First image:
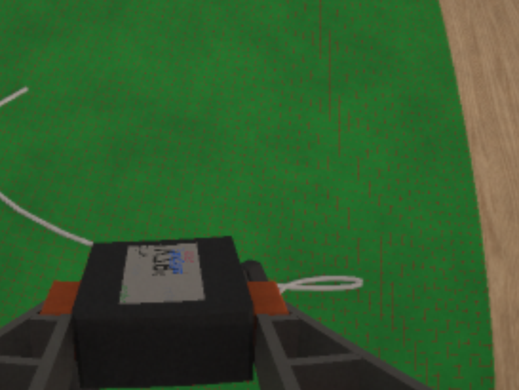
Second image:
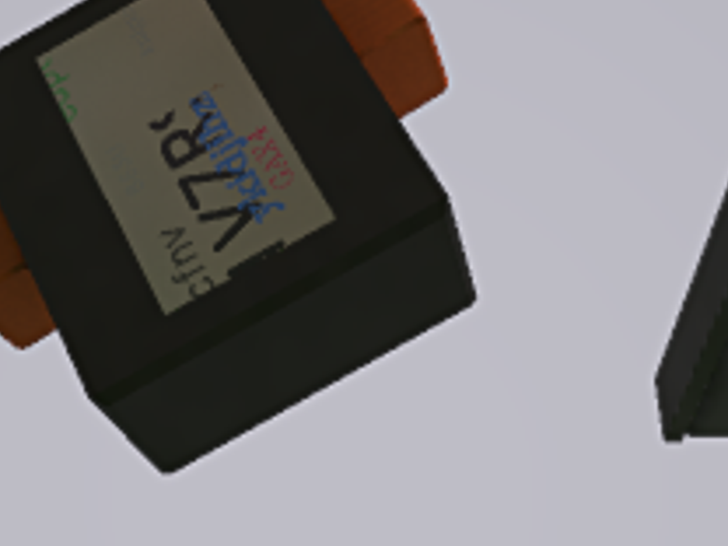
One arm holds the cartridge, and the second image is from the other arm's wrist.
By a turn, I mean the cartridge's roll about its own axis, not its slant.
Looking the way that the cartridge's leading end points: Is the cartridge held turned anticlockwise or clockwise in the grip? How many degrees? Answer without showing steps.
Anticlockwise, 3°
